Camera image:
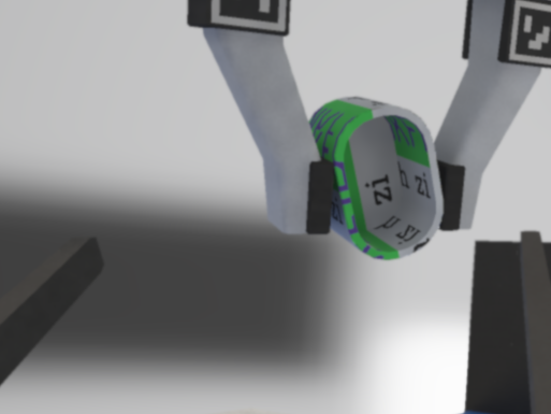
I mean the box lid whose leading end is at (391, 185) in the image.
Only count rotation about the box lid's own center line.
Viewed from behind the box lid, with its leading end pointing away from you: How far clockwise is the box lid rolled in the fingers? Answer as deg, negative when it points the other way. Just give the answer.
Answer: 15.8
